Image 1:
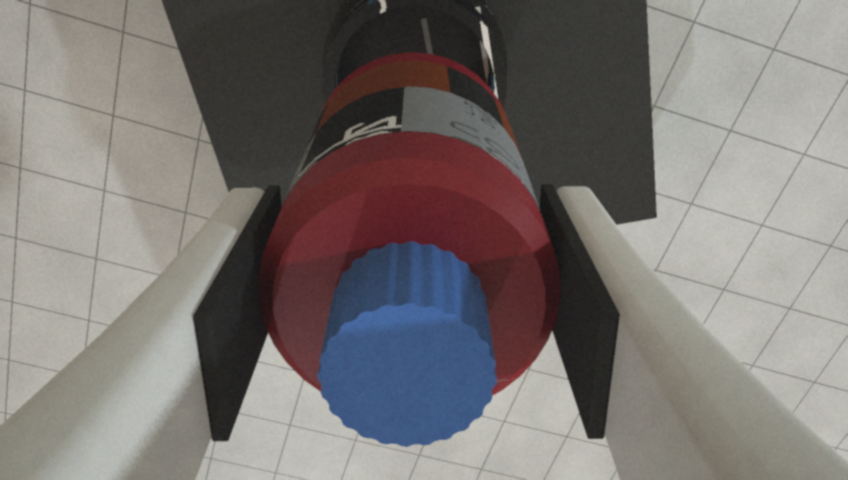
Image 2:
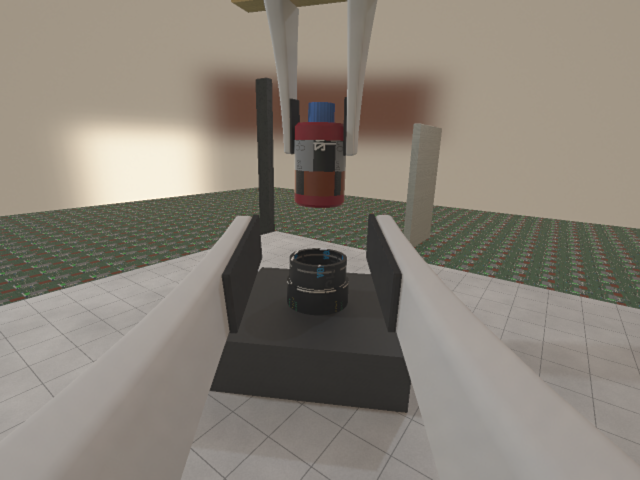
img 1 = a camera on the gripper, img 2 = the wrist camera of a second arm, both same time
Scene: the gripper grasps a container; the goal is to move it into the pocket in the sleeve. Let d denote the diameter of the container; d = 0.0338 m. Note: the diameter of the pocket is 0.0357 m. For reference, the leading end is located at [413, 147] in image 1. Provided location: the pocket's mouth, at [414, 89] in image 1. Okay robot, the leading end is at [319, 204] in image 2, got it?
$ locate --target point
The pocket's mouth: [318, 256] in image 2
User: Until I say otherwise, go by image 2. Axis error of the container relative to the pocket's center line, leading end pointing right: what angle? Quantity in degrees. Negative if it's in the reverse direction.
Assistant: 0
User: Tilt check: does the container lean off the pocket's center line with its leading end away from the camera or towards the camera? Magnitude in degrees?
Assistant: 0°
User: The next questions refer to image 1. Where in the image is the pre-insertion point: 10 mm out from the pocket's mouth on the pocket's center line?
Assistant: [414, 102]
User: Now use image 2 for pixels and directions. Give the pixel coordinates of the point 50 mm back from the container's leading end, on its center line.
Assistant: [321, 127]
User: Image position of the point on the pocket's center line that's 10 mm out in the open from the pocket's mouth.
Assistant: [318, 243]
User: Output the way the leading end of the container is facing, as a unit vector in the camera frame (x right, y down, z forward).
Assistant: [-0.02, 0.96, 0.27]
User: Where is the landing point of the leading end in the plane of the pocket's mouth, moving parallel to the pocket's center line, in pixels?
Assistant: [318, 256]
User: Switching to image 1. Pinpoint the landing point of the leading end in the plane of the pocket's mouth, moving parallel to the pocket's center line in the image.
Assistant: [414, 89]
